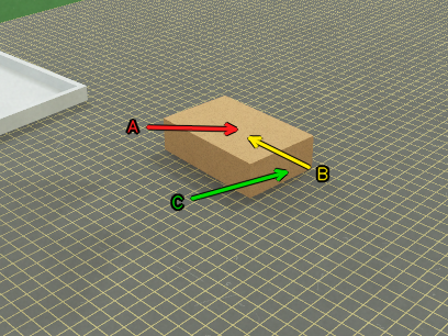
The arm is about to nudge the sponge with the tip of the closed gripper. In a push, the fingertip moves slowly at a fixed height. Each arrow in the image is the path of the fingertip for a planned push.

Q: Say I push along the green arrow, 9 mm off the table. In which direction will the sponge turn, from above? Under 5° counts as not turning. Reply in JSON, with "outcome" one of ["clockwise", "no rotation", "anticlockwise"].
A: {"outcome": "anticlockwise"}
